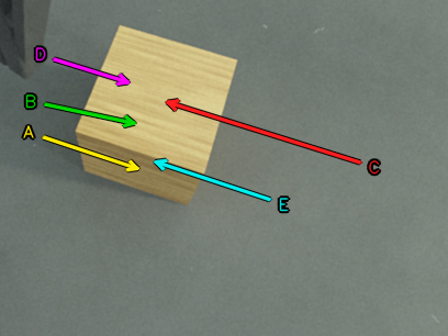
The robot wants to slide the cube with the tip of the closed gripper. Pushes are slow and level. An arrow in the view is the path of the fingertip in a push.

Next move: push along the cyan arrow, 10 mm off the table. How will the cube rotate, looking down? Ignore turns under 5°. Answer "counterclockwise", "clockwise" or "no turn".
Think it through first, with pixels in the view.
The push goes from (269, 199) to (156, 162).
In the view, it goes mostly left.
The center of mass is at (155, 119). Projected to the push's height, it's at (153, 131).
The push's line passes below the center of mass.
Pushing left, below the center of mass, turns it clockwise.
Answer: clockwise
